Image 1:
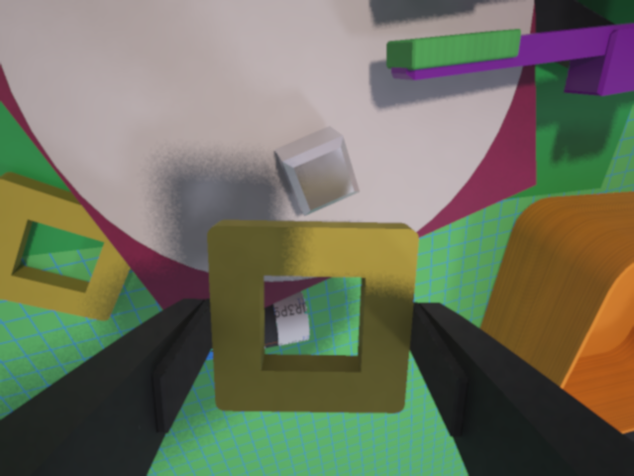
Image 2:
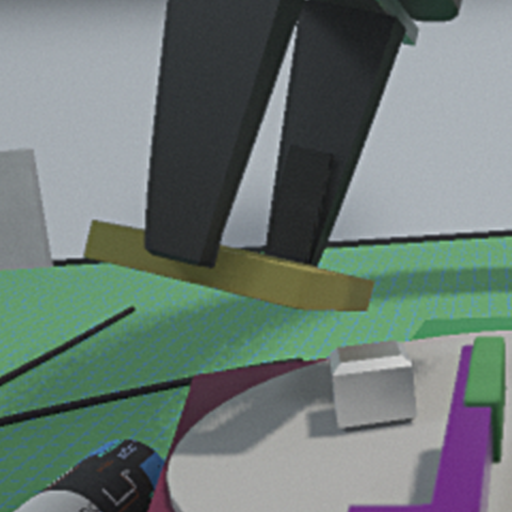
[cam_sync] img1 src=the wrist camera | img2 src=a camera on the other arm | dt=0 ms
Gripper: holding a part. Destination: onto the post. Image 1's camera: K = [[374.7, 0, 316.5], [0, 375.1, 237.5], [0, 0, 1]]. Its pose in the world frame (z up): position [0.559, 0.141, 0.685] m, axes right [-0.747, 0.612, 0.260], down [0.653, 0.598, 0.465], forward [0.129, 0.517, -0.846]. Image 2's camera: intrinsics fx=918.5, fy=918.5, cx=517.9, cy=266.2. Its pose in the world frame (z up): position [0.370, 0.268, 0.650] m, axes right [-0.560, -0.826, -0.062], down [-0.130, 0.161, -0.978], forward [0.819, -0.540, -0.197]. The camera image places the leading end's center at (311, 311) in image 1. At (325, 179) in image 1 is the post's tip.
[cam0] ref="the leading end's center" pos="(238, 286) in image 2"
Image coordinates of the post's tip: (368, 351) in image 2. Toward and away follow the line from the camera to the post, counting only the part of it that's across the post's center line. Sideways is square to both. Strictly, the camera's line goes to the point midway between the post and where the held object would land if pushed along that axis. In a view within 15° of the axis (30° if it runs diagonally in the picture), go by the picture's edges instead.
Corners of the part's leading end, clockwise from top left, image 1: (215, 219), (411, 222), (397, 394), (223, 391)
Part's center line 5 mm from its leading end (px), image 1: (311, 319)
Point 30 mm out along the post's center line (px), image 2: (356, 222)
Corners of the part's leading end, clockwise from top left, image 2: (77, 255), (191, 268), (369, 312), (299, 310)
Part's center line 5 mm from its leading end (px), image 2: (243, 266)
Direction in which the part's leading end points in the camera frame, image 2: [-0.23, 0.97, -0.03]
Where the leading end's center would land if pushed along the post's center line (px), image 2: (245, 346)
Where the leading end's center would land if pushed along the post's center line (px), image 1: (300, 281)

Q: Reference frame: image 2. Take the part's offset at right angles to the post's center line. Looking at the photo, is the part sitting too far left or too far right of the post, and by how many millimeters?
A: Too far left, 27.9 mm

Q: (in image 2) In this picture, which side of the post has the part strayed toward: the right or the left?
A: It has strayed toward the left.

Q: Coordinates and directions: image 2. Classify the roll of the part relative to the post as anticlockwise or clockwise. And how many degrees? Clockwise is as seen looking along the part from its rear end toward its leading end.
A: 22 degrees clockwise

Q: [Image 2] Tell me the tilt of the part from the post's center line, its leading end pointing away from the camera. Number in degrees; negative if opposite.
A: -9

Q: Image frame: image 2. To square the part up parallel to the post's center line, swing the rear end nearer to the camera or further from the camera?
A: Nearer

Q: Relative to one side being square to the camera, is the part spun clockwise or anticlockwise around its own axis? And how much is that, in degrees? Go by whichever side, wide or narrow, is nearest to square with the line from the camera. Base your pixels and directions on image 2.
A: 24 degrees clockwise

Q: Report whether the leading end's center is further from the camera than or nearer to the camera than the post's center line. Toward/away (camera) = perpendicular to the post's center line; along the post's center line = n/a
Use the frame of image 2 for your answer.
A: Further

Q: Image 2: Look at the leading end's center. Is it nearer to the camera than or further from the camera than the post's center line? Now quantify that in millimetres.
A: 18.2 mm further

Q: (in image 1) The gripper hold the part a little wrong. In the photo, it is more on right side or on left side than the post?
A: Left side

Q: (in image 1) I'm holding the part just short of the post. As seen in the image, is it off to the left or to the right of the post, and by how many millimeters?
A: To the left, 20.5 mm
